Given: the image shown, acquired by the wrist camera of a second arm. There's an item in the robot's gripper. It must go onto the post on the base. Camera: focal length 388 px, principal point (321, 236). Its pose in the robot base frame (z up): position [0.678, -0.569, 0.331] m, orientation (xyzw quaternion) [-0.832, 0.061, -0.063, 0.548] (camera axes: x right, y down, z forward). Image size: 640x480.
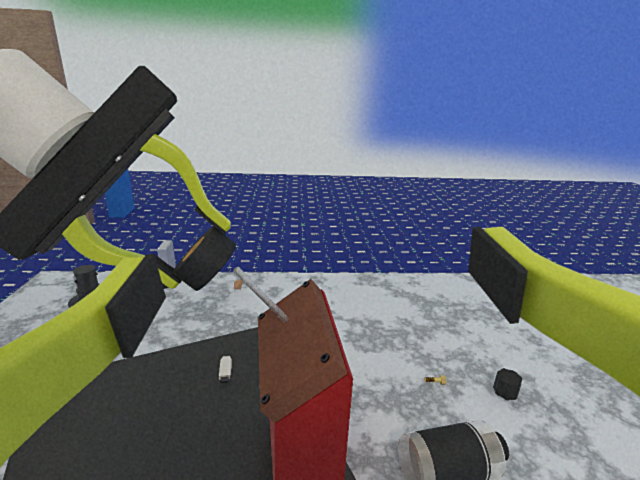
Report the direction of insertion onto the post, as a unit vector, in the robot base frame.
[0.61, 0.00, -0.79]
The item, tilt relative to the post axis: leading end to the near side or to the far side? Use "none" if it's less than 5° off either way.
near side
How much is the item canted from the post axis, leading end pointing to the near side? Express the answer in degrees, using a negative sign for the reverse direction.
8
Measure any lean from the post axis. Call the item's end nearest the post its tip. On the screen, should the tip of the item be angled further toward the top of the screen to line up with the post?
No
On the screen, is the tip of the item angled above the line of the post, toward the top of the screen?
Yes
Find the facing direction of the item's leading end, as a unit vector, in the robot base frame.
[0.72, -0.10, -0.68]
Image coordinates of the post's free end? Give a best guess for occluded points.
(235, 268)
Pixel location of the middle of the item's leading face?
(216, 267)
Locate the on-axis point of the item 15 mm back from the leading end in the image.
(200, 254)
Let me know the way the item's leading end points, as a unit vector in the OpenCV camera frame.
[0.70, 0.64, 0.30]
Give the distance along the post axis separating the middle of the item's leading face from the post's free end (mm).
11
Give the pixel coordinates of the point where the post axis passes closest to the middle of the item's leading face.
(225, 258)
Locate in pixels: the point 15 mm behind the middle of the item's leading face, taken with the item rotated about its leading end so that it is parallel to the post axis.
(201, 252)
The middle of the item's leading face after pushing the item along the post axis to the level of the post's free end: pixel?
(226, 277)
